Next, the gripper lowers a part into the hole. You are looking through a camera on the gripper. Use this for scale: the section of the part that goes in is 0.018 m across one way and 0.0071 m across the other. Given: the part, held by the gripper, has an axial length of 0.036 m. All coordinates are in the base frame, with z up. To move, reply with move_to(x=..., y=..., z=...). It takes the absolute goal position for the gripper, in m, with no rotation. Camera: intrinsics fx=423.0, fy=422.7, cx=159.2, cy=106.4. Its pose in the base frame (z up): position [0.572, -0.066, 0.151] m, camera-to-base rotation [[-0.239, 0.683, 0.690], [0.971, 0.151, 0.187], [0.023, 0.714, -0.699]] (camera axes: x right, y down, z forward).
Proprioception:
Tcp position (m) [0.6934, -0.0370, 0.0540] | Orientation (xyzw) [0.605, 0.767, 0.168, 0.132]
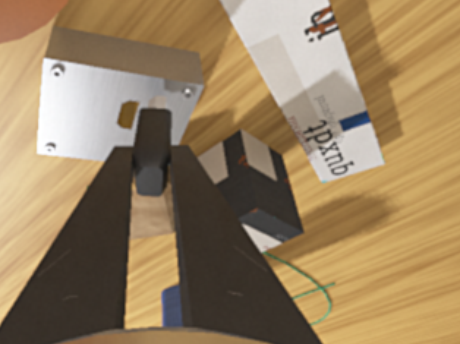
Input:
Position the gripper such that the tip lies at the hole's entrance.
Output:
move_to(x=0.7068, y=-0.0474, z=0.0457)
